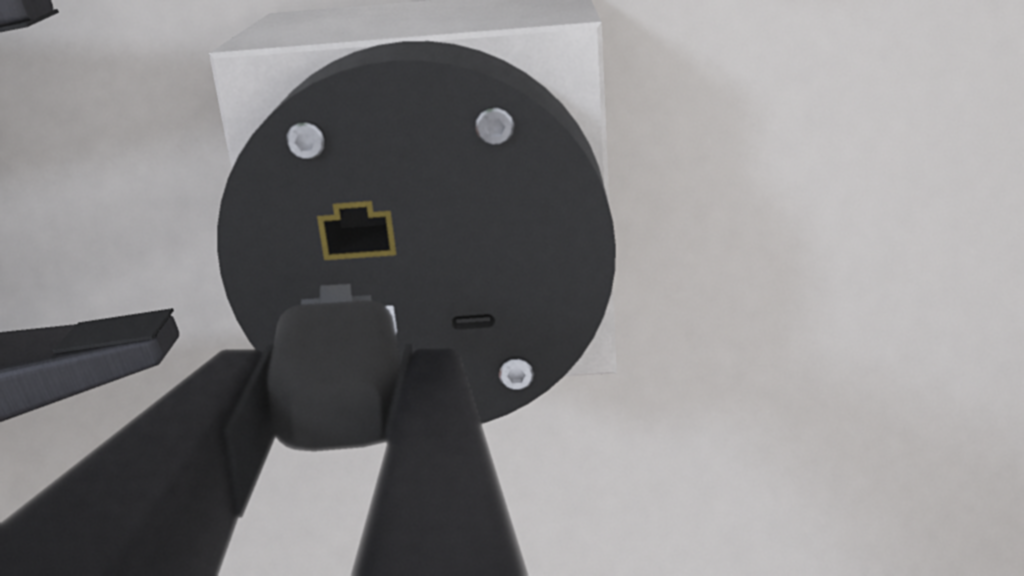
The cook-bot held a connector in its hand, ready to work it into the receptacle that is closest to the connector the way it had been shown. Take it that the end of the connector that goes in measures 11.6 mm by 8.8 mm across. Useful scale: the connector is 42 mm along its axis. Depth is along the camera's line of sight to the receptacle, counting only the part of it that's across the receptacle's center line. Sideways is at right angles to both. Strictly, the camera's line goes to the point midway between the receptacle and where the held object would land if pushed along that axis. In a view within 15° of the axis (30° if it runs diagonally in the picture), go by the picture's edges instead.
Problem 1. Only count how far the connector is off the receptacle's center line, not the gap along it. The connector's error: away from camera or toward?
Away from the camera.
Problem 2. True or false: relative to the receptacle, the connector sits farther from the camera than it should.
True
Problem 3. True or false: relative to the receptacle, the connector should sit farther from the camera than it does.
False
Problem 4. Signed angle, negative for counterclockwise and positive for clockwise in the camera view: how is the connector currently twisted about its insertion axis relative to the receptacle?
4°
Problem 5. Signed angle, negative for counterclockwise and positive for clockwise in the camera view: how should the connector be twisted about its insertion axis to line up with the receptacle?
-4°
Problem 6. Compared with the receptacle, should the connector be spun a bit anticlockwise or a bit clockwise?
anticlockwise
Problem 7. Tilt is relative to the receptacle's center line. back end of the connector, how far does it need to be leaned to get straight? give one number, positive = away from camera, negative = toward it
+10°
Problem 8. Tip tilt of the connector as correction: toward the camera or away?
As correction, the tip should be tilted 10° toward the camera.
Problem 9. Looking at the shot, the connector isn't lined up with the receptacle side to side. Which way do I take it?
Left
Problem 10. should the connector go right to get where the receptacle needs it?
no
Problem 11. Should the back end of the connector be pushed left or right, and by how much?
Left, 6°
